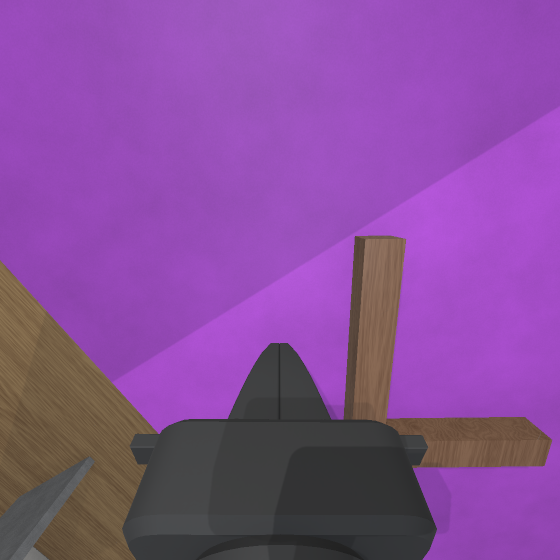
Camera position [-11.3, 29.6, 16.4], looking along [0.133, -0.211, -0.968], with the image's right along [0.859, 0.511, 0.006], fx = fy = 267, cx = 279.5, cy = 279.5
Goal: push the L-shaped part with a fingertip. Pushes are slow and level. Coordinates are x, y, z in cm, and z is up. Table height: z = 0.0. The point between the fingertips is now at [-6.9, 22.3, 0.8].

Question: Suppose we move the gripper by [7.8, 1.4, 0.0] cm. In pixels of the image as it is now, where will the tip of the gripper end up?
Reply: [390, 384]

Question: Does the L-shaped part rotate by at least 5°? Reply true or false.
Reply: false

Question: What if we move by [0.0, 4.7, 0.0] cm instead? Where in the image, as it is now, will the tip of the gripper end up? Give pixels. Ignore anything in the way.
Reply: [318, 288]

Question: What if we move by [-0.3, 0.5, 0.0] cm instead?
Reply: [278, 339]
